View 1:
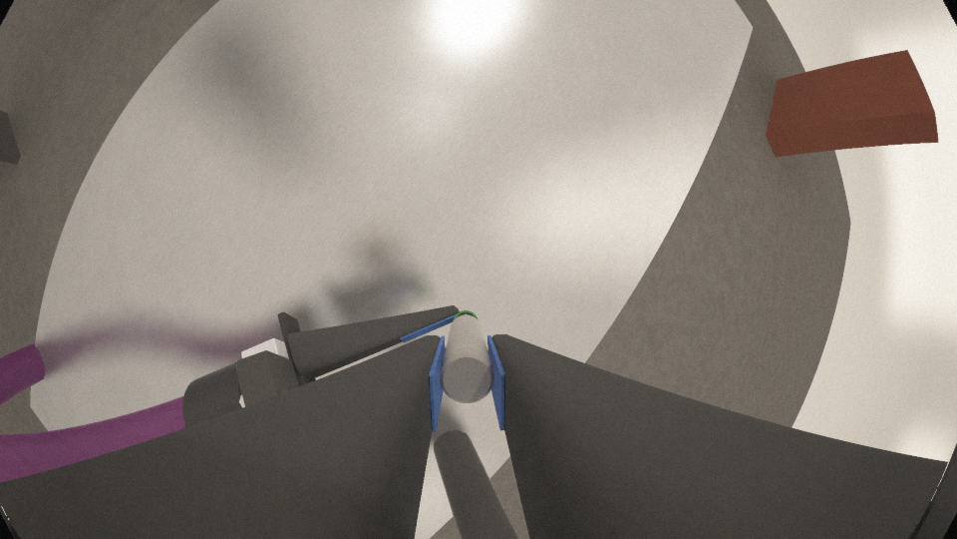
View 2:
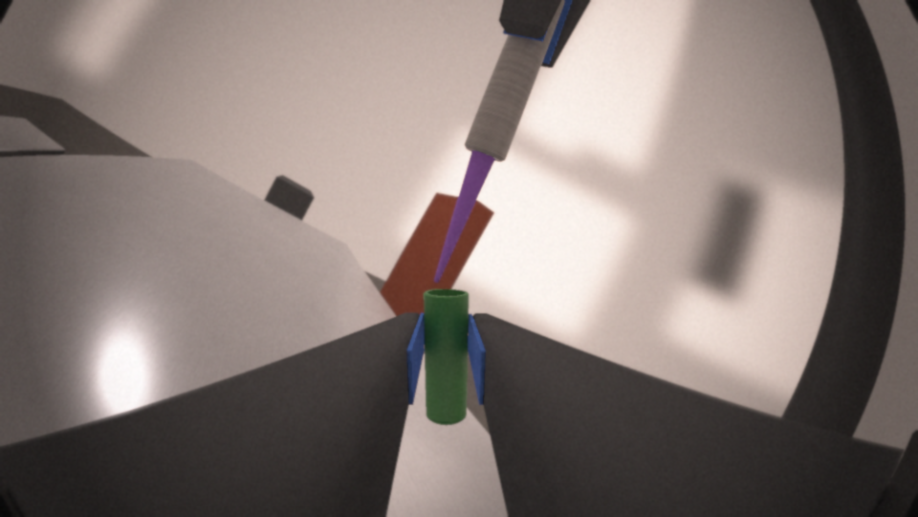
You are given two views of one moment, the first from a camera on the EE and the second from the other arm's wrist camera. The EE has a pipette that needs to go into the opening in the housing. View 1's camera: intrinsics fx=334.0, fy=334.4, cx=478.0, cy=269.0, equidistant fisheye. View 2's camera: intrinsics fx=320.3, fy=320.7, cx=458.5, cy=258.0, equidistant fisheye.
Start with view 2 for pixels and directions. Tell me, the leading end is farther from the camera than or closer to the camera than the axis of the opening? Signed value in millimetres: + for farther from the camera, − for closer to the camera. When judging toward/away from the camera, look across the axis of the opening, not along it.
1.7

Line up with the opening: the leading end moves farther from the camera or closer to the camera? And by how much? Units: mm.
closer, 1.7 mm

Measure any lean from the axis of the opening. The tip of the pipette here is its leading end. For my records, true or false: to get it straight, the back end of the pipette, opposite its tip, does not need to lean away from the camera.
False

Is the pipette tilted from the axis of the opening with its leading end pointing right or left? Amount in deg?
left, 19°

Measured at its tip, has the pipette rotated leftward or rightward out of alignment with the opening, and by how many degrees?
Leftward, 19°

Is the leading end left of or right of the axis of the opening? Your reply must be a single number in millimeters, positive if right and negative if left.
-3.7

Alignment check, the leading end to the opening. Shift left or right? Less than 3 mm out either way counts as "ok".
right
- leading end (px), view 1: (465, 315)
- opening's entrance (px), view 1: (465, 322)
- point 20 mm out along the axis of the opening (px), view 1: (466, 315)
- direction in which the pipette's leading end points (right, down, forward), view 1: [-0.04, -0.01, 1.00]
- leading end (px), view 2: (436, 281)
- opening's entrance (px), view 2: (446, 292)
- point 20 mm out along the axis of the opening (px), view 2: (446, 236)
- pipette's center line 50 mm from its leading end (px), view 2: (486, 148)
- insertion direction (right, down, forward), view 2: [-0.01, 1.00, 0.07]
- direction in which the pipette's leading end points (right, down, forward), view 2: [-0.35, 0.91, 0.21]
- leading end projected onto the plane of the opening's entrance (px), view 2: (436, 291)
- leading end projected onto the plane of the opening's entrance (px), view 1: (465, 316)

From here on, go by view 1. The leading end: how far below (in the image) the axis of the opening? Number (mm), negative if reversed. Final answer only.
-4.0

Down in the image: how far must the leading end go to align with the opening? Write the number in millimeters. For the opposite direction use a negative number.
4.0
